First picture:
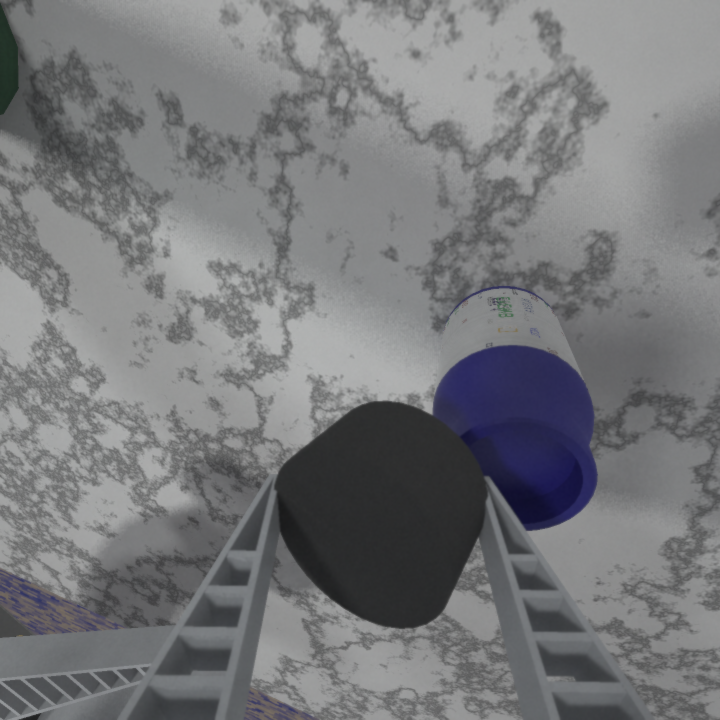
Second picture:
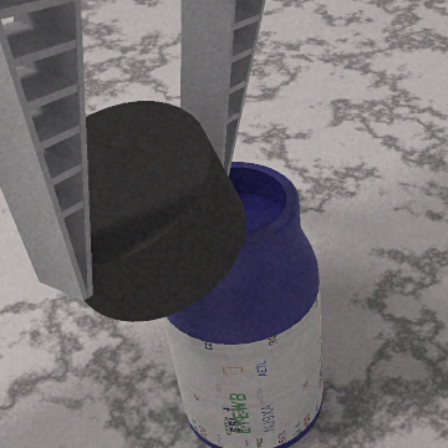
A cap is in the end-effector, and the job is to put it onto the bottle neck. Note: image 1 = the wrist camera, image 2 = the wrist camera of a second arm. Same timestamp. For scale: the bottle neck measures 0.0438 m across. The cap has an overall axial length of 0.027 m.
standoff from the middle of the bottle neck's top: 9.2 mm
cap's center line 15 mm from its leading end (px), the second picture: (133, 207)
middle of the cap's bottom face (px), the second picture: (157, 240)
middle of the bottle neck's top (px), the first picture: (516, 480)
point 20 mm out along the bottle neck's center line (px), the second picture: (221, 146)
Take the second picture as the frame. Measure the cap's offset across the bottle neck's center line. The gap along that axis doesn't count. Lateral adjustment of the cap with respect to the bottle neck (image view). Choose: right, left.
Right
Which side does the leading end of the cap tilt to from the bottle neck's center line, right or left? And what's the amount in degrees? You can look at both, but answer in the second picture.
right, 15 degrees
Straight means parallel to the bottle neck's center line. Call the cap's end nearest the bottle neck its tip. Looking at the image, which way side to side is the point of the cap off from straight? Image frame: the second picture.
Right
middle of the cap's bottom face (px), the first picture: (402, 479)
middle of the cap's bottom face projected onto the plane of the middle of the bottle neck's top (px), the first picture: (406, 459)
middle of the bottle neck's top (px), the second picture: (228, 200)
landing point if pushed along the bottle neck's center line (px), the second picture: (163, 265)
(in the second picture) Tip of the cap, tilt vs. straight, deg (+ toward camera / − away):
-12°
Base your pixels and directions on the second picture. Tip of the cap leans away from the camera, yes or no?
Yes
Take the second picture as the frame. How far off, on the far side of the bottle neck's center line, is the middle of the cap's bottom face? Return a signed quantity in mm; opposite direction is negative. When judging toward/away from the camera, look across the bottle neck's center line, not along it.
-24.6
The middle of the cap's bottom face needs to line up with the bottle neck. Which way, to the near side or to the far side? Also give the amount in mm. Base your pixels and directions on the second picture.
far side, 24.6 mm
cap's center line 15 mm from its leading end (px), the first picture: (377, 510)
